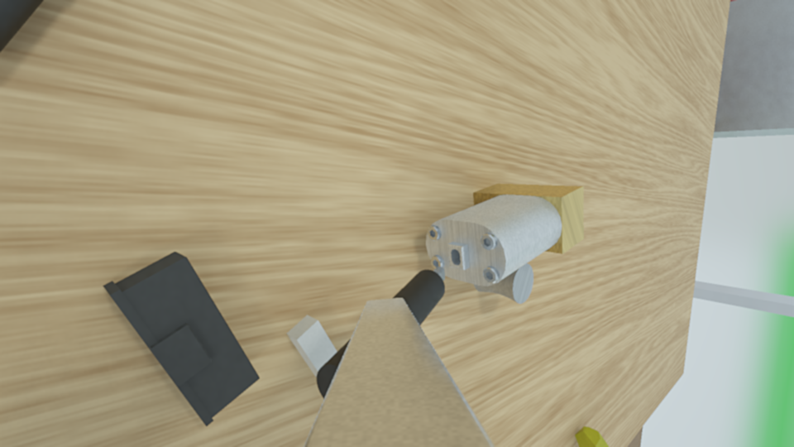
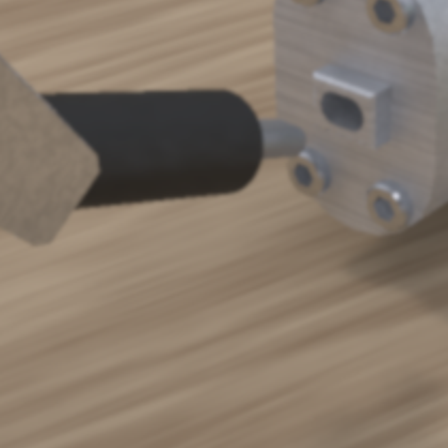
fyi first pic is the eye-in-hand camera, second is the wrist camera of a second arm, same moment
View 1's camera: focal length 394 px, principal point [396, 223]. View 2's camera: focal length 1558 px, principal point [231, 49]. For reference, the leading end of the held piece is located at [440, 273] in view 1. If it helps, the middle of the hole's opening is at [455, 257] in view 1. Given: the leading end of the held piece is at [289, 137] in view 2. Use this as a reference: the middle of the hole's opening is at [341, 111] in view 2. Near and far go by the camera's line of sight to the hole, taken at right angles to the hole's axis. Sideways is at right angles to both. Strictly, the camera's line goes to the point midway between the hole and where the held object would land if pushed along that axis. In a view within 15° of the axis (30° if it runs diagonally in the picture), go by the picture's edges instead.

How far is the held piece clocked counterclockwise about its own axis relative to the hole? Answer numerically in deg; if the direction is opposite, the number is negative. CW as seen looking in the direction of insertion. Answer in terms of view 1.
0
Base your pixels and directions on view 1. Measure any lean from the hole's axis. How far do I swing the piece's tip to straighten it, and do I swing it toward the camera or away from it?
17°, toward the camera
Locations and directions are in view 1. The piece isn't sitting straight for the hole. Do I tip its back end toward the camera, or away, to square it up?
Away
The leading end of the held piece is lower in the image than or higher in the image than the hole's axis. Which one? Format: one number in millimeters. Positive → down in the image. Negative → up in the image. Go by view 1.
2.3
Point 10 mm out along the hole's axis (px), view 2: [279, 145]
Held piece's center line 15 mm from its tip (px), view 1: [423, 292]
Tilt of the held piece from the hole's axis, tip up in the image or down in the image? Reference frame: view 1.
Up
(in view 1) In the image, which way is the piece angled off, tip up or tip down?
Tip up
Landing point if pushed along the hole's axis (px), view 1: [460, 262]
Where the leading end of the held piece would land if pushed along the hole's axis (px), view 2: [354, 102]
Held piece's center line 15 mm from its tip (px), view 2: [187, 143]
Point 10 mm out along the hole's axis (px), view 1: [437, 266]
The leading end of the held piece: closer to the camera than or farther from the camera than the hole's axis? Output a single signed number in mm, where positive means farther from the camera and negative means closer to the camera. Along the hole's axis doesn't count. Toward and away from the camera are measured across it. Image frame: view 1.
-0.5
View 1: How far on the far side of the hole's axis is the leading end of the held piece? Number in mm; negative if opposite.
-0.5
